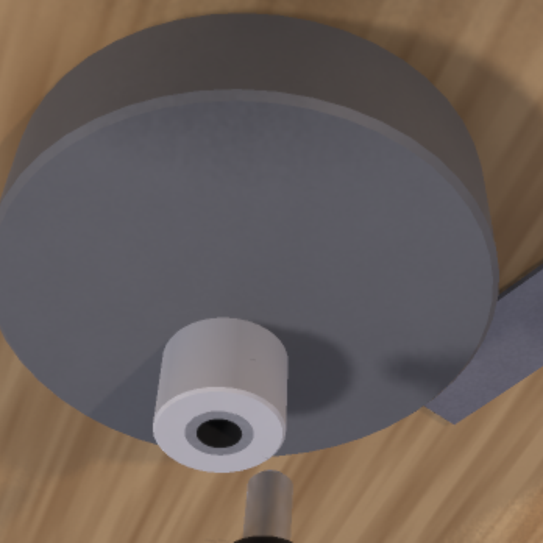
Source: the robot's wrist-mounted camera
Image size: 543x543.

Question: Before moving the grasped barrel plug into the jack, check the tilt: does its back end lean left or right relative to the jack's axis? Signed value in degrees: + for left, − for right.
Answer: 2
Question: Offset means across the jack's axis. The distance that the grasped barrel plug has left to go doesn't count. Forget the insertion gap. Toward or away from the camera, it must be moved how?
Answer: Away from the camera
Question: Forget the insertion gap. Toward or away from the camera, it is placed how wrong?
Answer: Too much toward the camera
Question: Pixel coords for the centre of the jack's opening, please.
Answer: (219, 433)
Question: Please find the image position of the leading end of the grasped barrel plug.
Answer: (270, 480)
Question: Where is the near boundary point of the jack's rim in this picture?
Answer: (219, 418)
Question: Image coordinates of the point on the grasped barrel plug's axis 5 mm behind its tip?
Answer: (268, 516)
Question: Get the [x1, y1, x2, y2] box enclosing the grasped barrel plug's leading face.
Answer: [254, 469, 286, 490]
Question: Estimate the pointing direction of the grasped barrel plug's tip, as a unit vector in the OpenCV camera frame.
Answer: [0.00, -0.56, 0.83]
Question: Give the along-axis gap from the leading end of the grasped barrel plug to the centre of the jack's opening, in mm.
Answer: 9.7 mm
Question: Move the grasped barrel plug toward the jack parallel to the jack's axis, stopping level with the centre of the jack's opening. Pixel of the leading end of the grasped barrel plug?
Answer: (273, 414)
